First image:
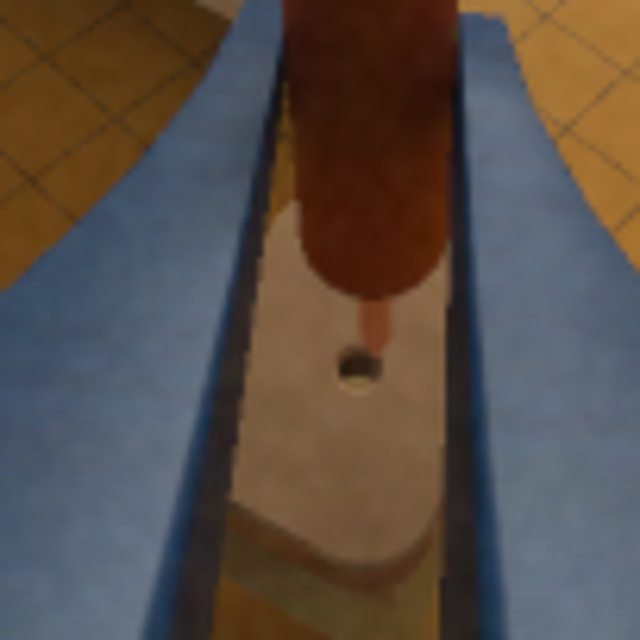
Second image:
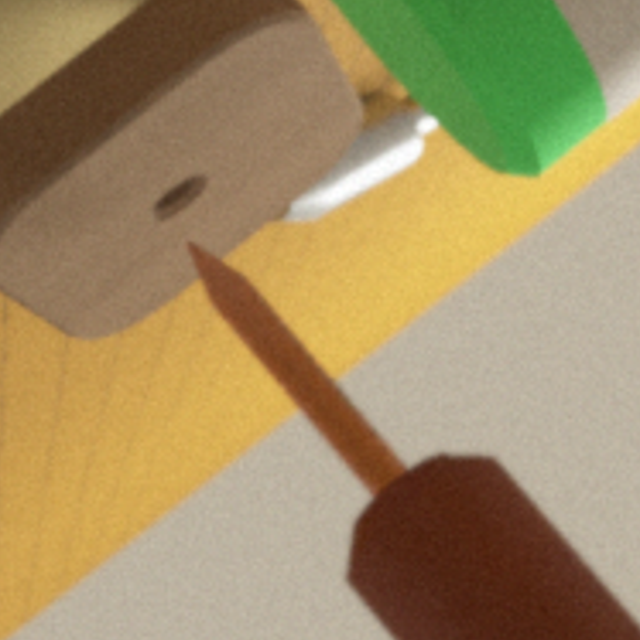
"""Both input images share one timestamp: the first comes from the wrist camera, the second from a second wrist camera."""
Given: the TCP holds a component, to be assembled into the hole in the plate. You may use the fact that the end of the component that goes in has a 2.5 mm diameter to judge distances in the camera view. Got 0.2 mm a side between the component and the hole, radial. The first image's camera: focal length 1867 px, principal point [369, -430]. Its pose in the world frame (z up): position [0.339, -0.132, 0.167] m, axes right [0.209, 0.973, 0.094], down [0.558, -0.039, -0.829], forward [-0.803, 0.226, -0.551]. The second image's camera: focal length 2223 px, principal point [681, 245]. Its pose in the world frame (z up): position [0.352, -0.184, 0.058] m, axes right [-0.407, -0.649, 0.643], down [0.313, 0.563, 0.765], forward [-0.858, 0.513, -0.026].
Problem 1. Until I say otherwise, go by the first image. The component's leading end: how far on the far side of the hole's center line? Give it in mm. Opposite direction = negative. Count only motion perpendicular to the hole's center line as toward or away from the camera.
0.1
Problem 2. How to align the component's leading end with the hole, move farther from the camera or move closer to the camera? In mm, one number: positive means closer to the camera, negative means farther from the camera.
0.1
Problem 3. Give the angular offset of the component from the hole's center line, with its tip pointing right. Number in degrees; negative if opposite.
2
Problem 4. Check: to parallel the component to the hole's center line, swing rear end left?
no
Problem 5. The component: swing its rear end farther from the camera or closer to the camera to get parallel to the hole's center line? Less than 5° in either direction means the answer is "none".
none
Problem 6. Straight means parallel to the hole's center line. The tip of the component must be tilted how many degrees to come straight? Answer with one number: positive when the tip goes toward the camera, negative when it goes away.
+3°
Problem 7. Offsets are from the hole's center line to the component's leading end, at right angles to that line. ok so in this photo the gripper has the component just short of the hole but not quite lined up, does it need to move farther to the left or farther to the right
farther to the left
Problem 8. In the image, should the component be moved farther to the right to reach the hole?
No
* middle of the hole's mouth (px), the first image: [358, 368]
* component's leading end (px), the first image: [375, 354]
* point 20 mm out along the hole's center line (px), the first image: [363, 239]
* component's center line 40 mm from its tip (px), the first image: [370, 85]
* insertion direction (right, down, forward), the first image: [-0.02, 0.74, 0.67]
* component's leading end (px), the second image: [189, 243]
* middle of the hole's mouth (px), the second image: [178, 198]
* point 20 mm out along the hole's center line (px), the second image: [400, 465]
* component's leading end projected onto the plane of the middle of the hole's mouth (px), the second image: [165, 214]
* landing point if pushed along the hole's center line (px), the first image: [375, 367]
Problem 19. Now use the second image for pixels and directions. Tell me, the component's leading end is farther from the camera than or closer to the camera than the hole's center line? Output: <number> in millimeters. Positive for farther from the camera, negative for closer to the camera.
0.7
